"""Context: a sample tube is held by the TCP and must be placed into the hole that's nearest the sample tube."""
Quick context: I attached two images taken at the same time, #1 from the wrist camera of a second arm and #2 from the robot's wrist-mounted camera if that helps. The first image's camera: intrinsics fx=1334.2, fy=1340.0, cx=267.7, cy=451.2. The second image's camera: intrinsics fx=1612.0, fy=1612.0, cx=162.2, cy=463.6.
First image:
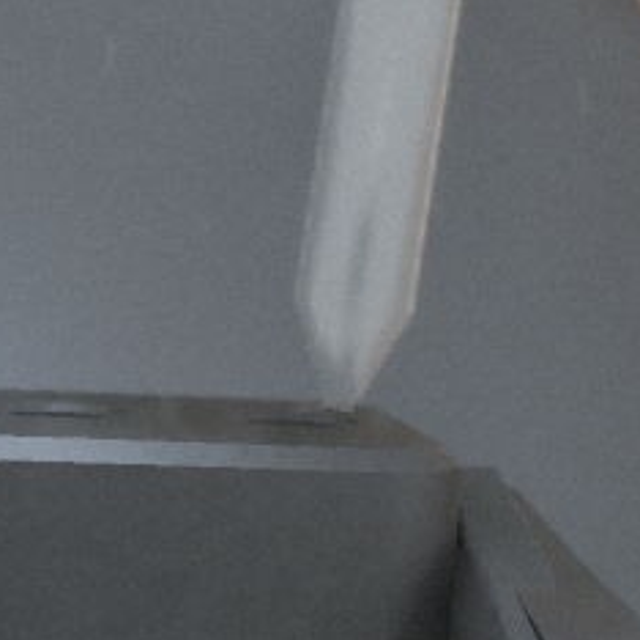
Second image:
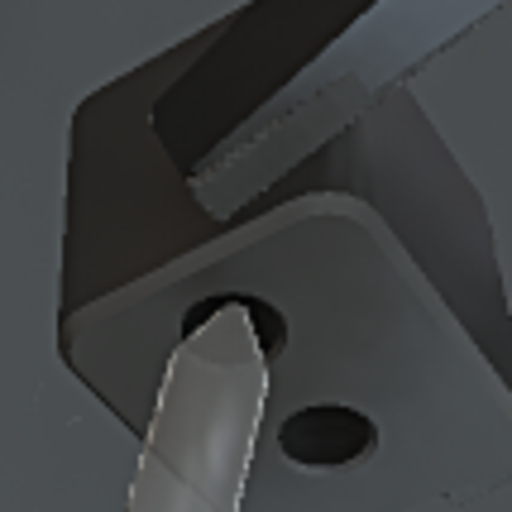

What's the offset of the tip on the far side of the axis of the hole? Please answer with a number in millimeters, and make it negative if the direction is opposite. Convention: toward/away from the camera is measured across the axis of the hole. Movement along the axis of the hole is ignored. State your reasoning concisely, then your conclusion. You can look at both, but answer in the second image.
The second image: tip at (235, 313), hole at (230, 335)
The first image: tip at (336, 411), hole at (294, 418)
Let g be the gap along the axis, d the offset away from the second image's camera, and s the offset to the right in the second image
s ≈ 0.6 mm
In the second image it looks -2.4 mm out along the axis: 0.69 g + 0.72 d = -2.4
In the first image it looks 0.8 mm out along the axis: 0.99 g + 0.04 d - 0.1 s = 0.8
Solving: g = 1.0 mm, d = -4.3 mm
So: -4.3
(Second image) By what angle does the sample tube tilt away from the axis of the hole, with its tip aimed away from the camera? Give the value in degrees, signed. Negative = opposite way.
+2
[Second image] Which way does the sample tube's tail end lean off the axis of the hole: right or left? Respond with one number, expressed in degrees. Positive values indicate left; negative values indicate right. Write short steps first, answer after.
Tip at (235, 313)
20 mm back along its center line: (200, 442)
If it were straight, that would be at (240, 447)
The difference has a component of 40.2 px left
At about 9.84 px/mm, that's 40.2 / 9.84 = 4.1 mm
Its tail end leans asin(4.1 / 20) = 12° that way, so its tip points right
So: +12
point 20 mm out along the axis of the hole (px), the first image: (305, 193)
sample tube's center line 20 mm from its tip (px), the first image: (370, 191)
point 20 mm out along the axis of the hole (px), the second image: (236, 468)
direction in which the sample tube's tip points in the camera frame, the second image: [0.21, -0.72, 0.66]
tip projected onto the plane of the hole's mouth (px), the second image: (234, 307)
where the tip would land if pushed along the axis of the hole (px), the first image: (335, 422)
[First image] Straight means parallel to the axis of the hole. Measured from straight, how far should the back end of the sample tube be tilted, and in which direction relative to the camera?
10°, toward the camera
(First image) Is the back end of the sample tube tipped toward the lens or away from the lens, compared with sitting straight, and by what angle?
Away from the lens, 10°
